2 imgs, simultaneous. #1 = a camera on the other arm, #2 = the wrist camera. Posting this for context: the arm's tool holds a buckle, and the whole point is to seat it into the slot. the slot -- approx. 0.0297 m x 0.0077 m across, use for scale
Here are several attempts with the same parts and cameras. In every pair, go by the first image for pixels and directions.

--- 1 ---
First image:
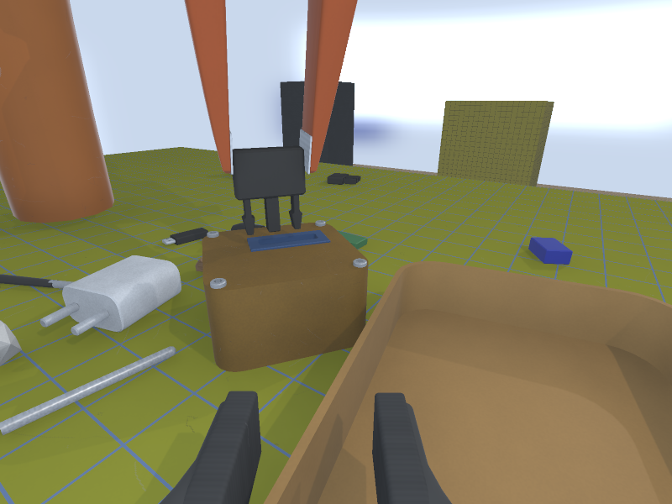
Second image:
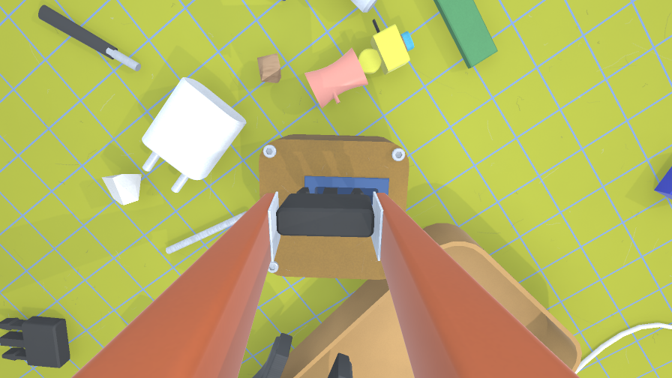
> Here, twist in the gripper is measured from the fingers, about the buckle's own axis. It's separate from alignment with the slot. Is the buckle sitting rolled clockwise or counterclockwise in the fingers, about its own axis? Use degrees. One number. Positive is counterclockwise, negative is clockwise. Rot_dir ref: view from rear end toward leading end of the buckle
-0.2
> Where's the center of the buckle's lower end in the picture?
x=273, y=229
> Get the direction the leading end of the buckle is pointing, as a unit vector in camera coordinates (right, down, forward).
[0.01, 0.93, 0.37]
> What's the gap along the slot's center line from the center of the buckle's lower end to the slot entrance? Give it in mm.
5.1 mm

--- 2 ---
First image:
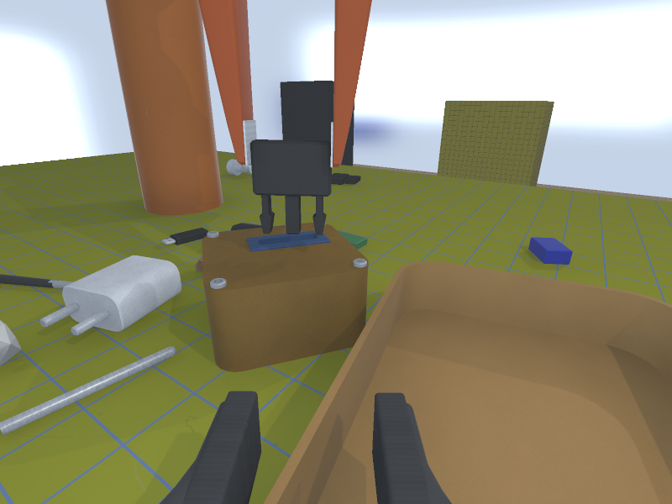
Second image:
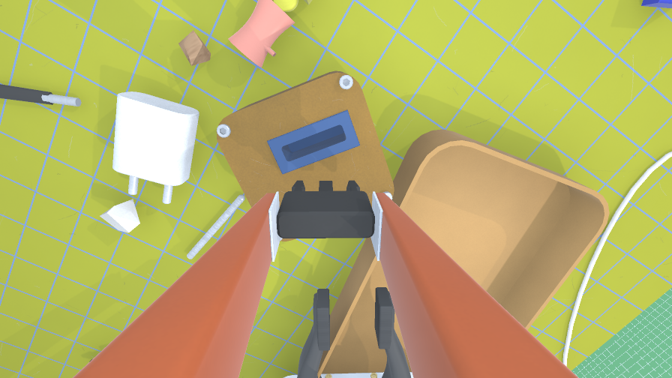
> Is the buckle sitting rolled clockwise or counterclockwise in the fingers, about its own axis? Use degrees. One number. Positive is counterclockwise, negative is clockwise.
0.0
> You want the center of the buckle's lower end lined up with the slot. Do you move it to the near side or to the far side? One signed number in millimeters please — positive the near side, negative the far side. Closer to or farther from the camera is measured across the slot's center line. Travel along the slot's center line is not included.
-18.3
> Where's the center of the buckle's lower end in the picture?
x=293, y=232
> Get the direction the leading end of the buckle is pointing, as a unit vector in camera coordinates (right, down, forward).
[-0.02, 0.94, 0.34]
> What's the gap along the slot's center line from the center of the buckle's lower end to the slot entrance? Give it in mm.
10.0 mm
